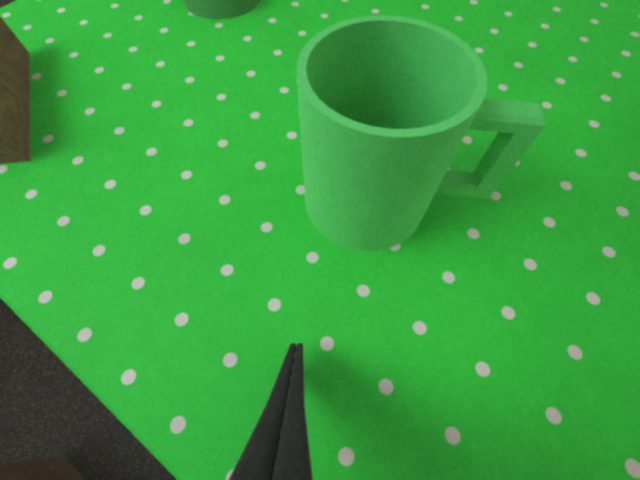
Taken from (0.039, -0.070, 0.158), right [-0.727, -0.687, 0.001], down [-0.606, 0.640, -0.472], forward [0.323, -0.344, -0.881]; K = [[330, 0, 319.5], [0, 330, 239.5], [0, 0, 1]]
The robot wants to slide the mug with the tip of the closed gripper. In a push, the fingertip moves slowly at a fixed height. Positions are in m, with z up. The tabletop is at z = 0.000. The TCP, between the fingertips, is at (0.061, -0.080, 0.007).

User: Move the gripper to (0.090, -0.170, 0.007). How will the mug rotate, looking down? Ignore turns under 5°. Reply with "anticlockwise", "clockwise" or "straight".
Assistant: straight

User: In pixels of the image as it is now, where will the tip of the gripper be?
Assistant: (375, 198)

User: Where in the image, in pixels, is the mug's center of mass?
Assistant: (385, 157)
